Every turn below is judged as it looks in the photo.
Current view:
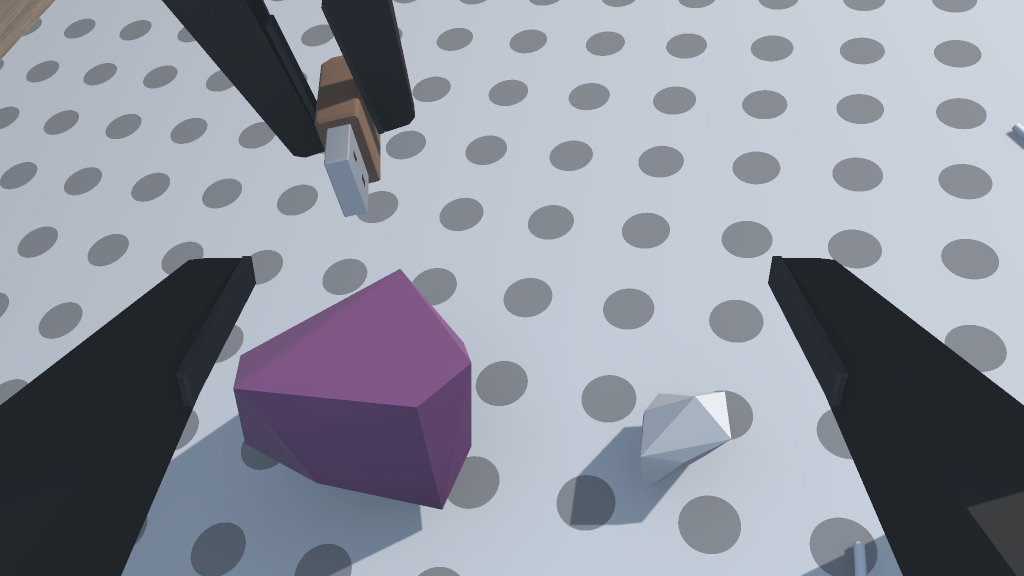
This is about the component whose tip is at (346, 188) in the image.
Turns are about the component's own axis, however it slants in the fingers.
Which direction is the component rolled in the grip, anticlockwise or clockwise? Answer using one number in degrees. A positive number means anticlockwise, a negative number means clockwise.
-6
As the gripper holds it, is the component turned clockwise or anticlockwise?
Clockwise
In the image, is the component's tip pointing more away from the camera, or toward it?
Toward
